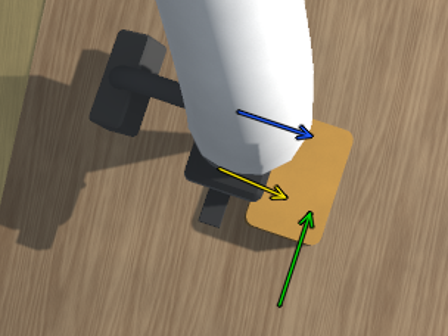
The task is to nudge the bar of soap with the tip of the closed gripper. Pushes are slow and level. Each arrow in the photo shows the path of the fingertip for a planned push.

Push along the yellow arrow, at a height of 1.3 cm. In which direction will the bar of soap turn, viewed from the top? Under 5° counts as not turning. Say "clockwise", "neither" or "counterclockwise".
counterclockwise
